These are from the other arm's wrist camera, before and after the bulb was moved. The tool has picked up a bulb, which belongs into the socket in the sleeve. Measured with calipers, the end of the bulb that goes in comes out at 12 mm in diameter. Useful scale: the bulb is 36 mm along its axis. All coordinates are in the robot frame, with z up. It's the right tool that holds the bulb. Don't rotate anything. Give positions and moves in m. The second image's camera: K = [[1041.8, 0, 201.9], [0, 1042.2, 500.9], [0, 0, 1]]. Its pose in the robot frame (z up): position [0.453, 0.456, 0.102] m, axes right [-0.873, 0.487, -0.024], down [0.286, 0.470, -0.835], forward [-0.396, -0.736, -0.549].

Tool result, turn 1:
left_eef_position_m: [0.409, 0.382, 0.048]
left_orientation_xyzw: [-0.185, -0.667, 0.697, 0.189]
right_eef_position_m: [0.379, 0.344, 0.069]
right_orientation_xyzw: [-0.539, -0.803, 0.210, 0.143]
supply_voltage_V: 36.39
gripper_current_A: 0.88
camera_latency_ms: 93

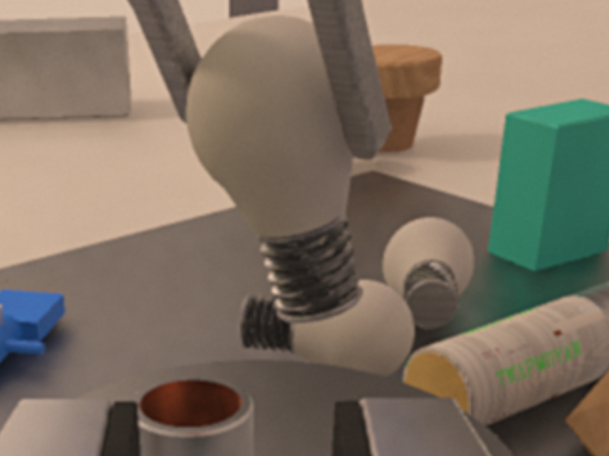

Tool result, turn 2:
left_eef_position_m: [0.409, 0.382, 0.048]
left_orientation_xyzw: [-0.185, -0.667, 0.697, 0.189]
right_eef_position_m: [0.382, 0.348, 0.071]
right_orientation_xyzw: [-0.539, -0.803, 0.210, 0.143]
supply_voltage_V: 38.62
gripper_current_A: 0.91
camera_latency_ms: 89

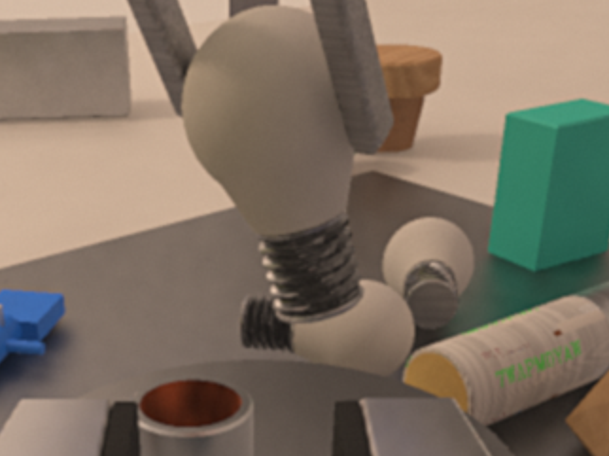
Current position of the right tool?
[0.382, 0.348, 0.071]
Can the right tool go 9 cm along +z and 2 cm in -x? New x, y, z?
[0.362, 0.348, 0.161]
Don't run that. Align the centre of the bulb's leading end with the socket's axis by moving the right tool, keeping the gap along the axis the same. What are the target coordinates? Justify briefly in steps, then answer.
Now at [0.382, 0.348, 0.071]
Move by [0.019, -0.001, 0.000]
x: 0.382 + 0.019 = 0.401
y: 0.348 - 0.001 = 0.347
z: 0.071 + 0.000 = 0.071
So: [0.401, 0.347, 0.071]
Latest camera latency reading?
89 ms
